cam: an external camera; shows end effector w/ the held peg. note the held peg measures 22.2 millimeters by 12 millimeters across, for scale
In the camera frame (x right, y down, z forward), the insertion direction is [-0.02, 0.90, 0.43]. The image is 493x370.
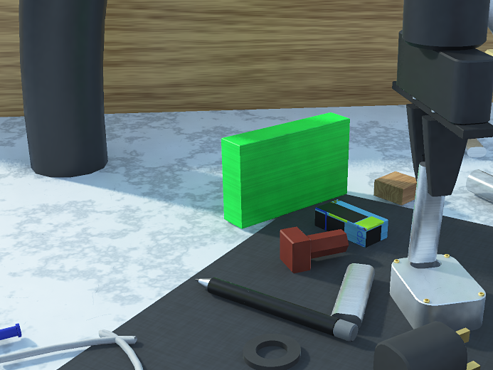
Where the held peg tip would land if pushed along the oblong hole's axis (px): (421, 261)
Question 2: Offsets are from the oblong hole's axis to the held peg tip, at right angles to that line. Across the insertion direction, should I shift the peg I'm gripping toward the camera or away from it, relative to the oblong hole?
I should shift it toward the camera.
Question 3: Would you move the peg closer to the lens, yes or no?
Yes
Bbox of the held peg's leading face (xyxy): [407, 254, 436, 263]
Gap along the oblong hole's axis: 2.3 mm
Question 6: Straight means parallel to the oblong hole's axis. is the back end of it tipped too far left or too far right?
right
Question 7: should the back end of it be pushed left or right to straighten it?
left
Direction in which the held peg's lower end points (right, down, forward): [-0.06, 0.90, 0.43]
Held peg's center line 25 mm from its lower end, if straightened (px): (424, 228)
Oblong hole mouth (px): (426, 263)
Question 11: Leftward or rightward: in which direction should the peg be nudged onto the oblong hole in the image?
Rightward
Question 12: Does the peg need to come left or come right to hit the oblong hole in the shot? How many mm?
Right, 3.4 mm
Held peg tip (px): (421, 258)
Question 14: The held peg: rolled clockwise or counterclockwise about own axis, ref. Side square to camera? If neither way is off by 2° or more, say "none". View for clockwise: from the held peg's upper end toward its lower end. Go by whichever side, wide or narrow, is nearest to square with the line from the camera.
Counterclockwise
